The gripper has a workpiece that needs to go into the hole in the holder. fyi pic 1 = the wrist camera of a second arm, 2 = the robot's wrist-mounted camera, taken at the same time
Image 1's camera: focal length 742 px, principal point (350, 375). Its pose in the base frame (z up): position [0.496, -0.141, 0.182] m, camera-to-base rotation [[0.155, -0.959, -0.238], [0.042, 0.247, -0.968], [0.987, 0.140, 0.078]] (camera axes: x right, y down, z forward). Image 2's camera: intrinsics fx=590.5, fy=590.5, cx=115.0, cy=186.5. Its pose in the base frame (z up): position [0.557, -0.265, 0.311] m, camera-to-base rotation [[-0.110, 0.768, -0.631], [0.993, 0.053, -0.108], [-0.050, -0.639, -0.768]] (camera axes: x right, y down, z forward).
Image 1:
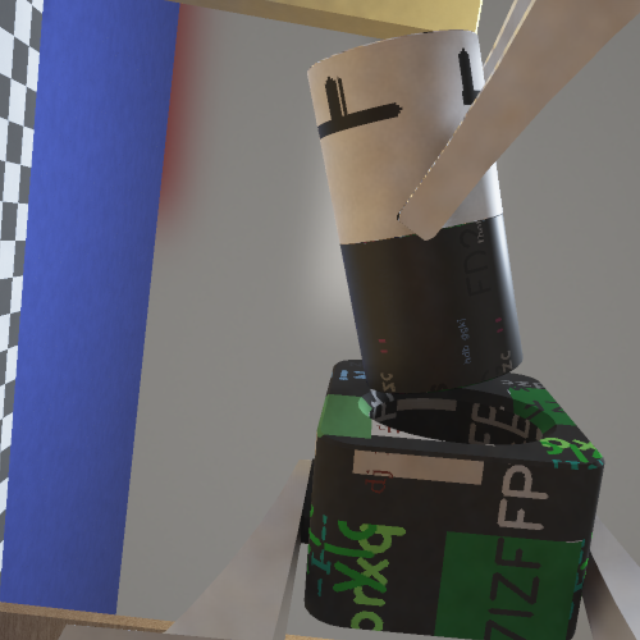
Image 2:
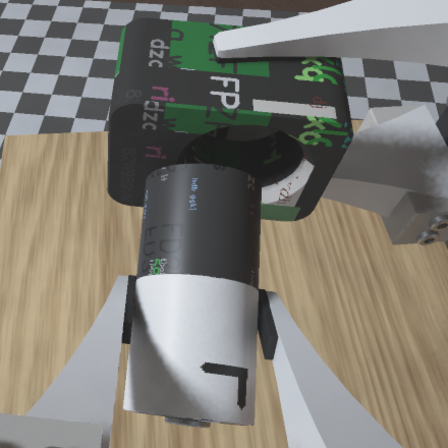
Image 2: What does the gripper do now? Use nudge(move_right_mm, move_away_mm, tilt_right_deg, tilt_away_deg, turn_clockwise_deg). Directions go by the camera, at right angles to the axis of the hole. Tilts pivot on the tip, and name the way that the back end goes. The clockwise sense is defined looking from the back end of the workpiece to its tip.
nudge(9.0, -0.1, 3, -15, 0)
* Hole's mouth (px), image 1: (455, 411)
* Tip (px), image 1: (443, 371)
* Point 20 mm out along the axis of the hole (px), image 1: (471, 283)
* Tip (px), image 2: (203, 184)
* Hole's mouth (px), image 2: (243, 169)
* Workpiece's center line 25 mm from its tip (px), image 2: (195, 293)
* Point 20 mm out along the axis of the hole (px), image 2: (245, 245)
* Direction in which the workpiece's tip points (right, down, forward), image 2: [0.11, -0.94, 0.33]
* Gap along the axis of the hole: 4 mm
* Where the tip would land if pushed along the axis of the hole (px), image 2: (203, 169)
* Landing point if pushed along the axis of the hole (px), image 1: (441, 395)
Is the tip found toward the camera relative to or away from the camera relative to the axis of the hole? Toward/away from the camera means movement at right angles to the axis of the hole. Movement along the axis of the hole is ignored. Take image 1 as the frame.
Away
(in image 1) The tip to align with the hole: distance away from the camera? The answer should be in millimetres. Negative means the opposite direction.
-9
